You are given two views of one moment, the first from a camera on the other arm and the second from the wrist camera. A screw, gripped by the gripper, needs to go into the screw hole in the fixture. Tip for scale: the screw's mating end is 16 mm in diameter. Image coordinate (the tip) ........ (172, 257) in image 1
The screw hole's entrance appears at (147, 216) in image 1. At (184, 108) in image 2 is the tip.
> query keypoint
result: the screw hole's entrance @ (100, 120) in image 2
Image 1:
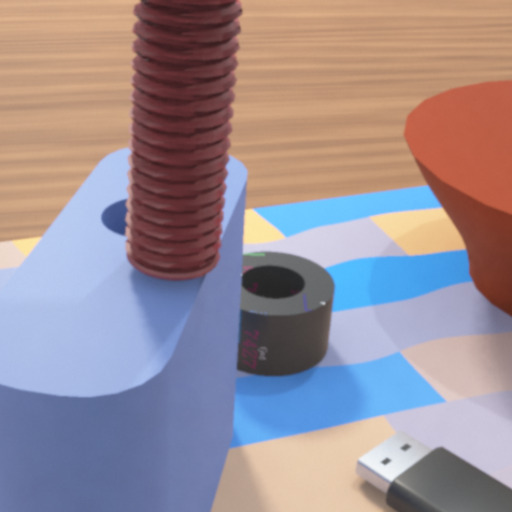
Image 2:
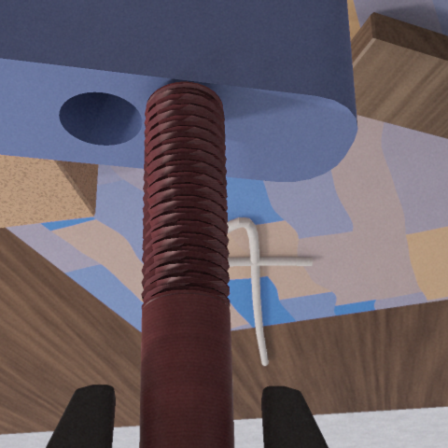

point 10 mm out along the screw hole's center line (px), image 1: (147, 166)
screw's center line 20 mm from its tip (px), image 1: (179, 146)
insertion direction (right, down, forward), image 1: [-0.03, 0.84, 0.54]
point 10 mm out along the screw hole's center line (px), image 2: (98, 161)
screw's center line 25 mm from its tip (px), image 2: (185, 215)
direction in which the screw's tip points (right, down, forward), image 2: [-0.02, -0.92, 0.38]
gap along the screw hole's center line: 1.6 mm
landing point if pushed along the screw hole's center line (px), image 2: (184, 101)
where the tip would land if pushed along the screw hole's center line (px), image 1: (172, 265)
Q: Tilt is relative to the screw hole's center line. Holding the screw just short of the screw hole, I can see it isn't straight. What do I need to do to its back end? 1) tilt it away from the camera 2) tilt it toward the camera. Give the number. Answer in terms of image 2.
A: 1
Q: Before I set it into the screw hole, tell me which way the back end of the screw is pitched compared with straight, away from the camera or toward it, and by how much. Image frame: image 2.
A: Toward the camera by 3°
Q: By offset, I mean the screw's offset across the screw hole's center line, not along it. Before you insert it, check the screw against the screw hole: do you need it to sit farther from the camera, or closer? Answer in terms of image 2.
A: Farther
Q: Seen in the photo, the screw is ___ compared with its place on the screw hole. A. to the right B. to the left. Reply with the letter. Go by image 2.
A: A
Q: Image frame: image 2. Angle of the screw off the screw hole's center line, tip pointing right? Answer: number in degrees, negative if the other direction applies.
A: -1
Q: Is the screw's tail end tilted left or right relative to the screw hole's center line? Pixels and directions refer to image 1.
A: right
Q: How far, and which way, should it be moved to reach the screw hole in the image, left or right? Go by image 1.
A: 4.3 mm left
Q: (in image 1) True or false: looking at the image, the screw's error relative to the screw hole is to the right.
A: True
